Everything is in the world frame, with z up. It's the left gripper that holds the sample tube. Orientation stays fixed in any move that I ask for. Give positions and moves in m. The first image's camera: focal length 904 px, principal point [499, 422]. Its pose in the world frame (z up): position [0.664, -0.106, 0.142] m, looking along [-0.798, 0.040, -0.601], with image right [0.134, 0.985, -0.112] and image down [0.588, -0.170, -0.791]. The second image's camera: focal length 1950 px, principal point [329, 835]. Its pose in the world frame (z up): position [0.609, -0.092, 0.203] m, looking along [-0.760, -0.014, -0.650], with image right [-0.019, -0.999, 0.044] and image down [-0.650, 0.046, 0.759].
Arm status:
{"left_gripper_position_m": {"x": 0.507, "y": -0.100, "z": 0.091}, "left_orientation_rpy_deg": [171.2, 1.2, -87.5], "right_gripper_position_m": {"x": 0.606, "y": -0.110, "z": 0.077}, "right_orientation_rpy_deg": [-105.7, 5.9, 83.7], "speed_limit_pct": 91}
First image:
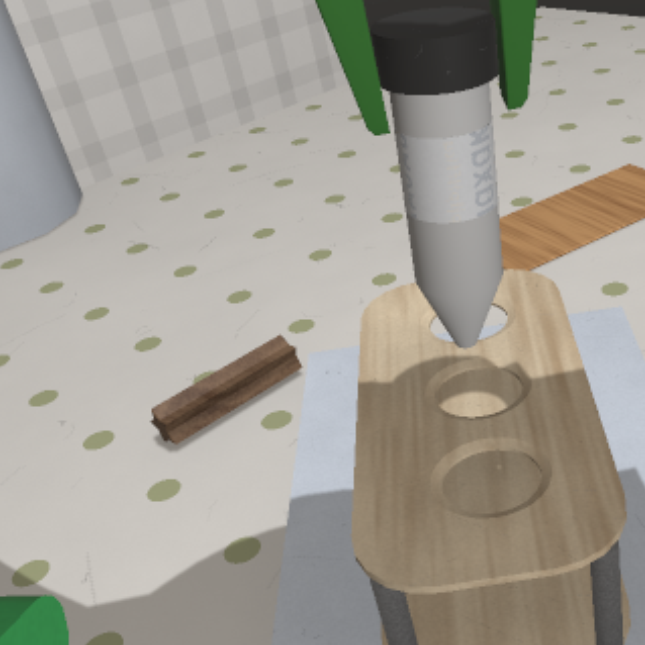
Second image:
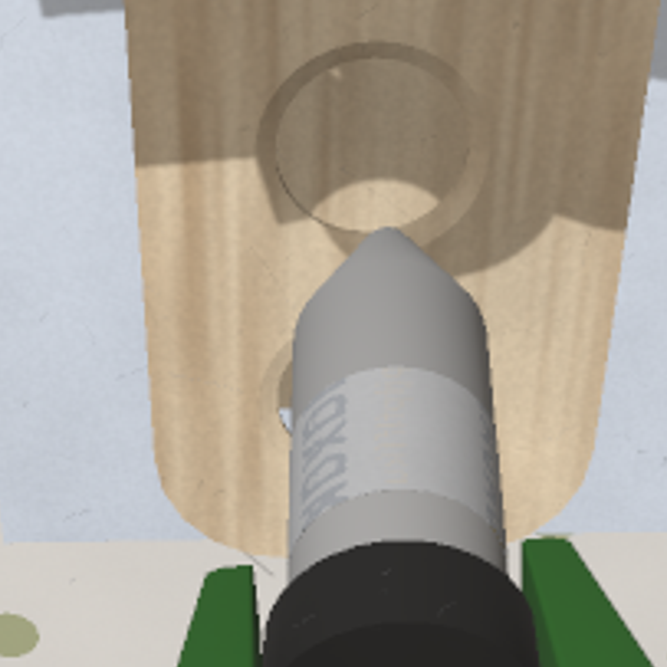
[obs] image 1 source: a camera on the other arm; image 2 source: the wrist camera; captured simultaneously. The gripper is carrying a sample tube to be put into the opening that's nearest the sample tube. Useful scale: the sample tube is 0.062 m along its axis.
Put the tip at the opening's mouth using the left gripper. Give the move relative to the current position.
{"x": 0.005, "y": 0.001, "z": -0.008}
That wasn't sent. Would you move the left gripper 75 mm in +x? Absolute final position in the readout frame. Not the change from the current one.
{"x": 0.582, "y": -0.100, "z": 0.091}
